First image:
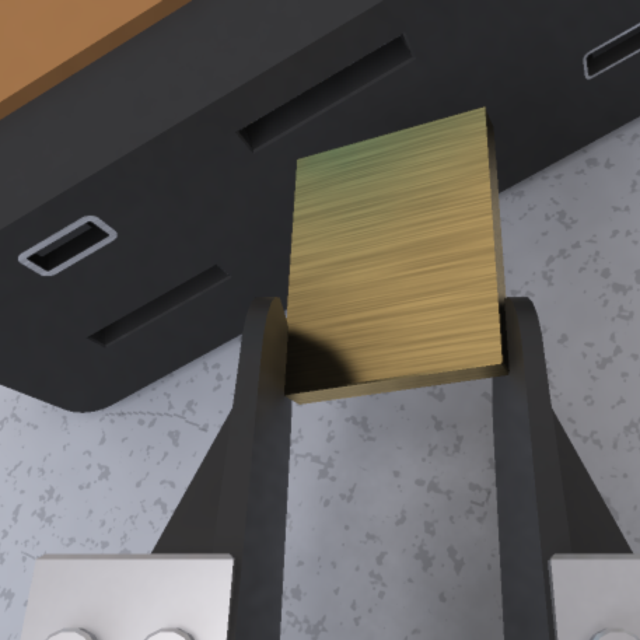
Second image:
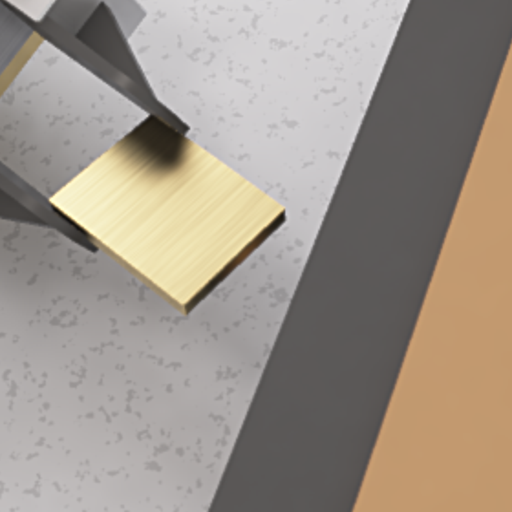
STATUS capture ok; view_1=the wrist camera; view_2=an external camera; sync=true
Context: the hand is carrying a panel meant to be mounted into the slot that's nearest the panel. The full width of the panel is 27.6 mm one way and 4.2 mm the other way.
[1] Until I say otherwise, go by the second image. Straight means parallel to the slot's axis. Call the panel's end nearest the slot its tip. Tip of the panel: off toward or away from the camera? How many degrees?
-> Toward, 9°
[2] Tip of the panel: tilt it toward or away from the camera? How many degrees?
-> Away, 9°
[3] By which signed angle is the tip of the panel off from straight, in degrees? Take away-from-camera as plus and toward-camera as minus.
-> -9°
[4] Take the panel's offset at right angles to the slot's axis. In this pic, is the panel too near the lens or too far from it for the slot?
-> Too near
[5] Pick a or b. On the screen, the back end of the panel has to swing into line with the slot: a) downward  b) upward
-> a
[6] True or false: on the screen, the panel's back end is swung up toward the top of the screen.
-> True
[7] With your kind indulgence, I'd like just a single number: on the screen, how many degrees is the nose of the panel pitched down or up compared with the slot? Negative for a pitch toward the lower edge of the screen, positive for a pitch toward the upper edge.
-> -20°
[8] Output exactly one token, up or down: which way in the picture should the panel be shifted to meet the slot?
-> up
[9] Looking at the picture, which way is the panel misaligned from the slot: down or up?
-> Down
